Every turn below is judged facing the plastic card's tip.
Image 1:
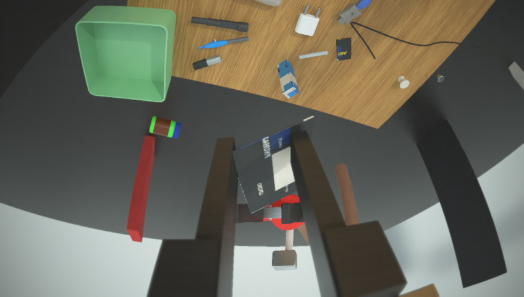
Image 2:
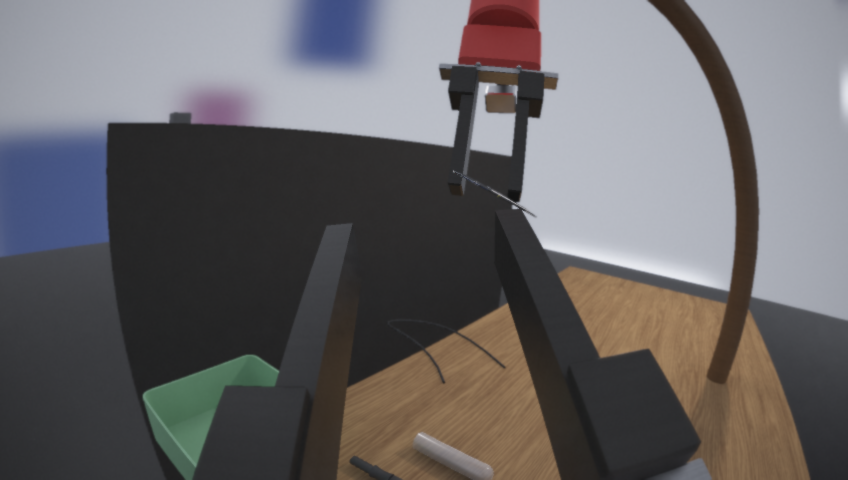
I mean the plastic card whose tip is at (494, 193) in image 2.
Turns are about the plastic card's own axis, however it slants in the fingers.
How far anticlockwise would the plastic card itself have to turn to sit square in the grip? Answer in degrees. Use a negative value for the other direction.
22
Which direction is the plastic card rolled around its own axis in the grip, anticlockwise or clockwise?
clockwise
